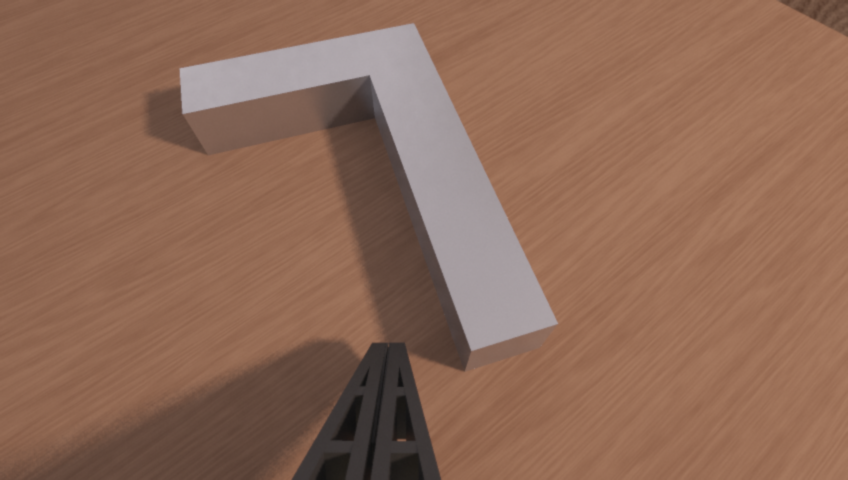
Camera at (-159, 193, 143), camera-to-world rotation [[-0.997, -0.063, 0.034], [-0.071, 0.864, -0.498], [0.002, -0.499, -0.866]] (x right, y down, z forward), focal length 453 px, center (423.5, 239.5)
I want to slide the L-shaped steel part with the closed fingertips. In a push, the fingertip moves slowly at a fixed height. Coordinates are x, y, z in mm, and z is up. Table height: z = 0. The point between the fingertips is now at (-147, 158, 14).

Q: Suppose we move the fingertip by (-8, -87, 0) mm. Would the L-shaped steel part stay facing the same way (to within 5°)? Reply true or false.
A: false
